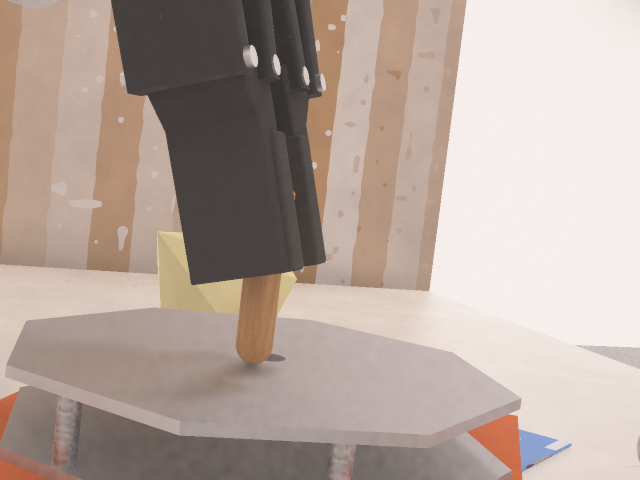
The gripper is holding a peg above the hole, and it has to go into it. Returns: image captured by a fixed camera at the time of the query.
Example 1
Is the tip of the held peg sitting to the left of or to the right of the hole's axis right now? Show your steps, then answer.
Tip at (252, 363), hole at (267, 356)
Gap along the axis ≈ 0.1 mm
Pushed straight in, it lands at (252, 363)
Its miss has a component of 14.1 px left
Scale that way ≈ 4.14 px/mm
Offset = 14.1 / 4.14 = 3.4 mm
So: left
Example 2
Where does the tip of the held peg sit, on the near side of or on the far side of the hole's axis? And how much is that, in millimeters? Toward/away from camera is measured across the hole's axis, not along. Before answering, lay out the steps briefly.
Tip at (252, 363), hole at (267, 356)
Gap along the axis ≈ 0.1 mm
Pushed straight in, it lands at (252, 363)
Its miss has a component of 8.4 px to the near side
Scale that way ≈ 0.9 px/mm
Offset = 8.4 / 0.9 = 9.3 mm
So: 9.3 mm to the near side
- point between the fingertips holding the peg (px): (261, 273)
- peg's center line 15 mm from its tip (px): (259, 300)
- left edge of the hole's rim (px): (248, 354)
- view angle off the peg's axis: 77°
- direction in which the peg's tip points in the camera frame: [-0.12, 0.99, 0.09]
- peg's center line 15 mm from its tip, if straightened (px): (259, 300)
